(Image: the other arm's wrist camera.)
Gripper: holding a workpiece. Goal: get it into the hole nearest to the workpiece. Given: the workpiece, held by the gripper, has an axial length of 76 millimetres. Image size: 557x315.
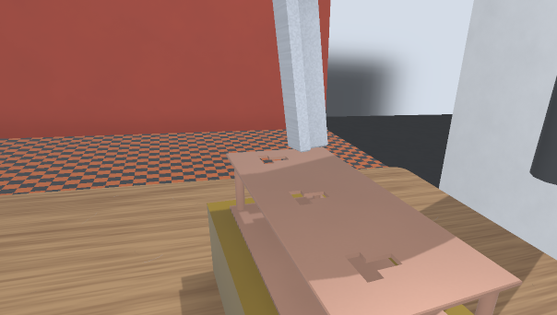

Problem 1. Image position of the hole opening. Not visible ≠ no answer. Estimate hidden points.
(310, 196)
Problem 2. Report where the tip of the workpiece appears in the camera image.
(310, 147)
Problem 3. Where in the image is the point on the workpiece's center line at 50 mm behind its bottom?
(297, 5)
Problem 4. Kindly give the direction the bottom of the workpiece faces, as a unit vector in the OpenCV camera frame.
[0.05, 0.93, 0.35]
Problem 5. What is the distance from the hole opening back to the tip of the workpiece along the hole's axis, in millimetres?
21.8 mm
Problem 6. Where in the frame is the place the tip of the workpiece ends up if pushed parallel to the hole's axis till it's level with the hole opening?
(308, 197)
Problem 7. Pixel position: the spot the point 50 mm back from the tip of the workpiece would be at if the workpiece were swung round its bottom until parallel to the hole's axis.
(314, 4)
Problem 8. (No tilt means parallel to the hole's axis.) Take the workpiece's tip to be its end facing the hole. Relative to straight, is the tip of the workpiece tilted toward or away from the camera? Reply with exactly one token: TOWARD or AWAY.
TOWARD
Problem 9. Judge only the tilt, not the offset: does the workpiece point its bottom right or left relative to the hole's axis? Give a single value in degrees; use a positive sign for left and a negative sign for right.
-6
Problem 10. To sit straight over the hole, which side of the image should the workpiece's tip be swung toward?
Left
